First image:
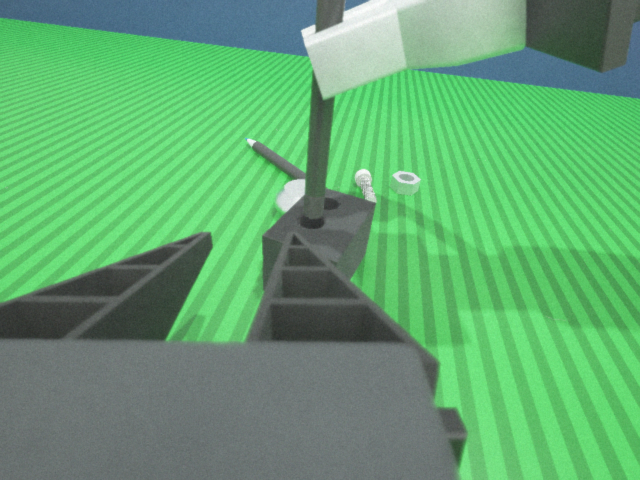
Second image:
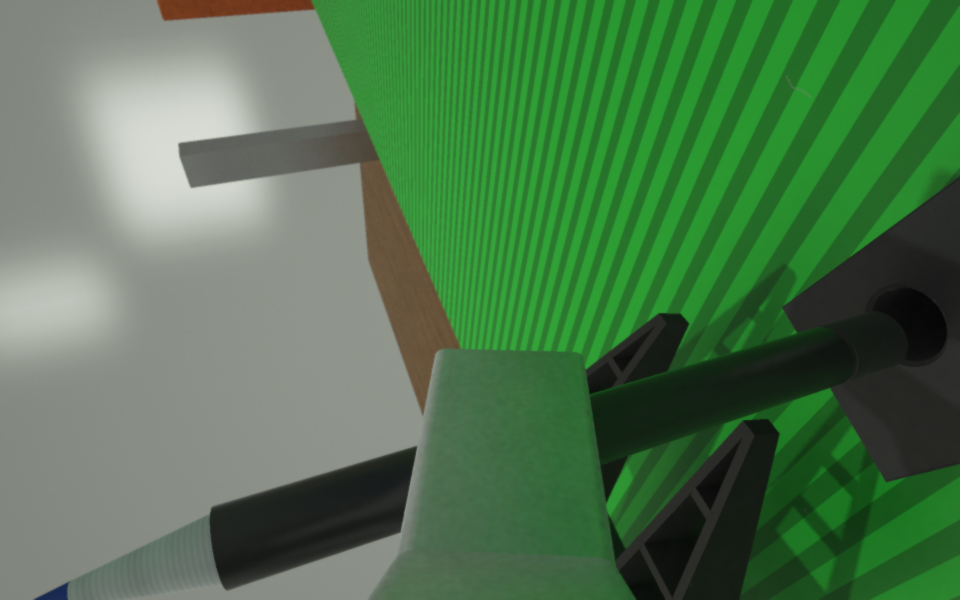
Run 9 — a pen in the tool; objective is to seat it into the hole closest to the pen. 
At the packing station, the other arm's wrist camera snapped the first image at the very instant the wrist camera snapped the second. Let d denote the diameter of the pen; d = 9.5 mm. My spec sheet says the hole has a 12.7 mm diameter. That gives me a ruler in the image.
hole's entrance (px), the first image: [311, 220]
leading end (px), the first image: [312, 214]
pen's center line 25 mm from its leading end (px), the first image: [317, 166]
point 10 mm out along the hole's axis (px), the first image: [312, 203]
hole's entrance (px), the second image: [903, 325]
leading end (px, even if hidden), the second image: [883, 338]
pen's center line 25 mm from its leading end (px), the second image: [763, 376]
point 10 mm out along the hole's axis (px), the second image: [858, 339]
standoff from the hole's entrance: 4.3 mm
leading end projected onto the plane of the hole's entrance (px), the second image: [902, 332]
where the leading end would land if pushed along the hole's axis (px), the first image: [312, 222]
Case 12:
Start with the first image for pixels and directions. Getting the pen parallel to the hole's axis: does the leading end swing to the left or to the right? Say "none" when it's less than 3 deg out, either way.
none
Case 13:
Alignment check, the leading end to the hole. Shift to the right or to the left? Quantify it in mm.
0.4 mm left
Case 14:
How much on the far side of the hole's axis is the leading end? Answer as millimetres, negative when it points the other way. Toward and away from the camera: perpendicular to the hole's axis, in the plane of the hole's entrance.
-1.2
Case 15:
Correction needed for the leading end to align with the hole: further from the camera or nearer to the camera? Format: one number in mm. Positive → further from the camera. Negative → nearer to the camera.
1.2
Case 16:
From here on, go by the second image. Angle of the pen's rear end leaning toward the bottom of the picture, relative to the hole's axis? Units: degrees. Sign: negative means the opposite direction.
0
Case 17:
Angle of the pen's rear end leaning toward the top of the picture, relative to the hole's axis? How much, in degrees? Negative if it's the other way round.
0
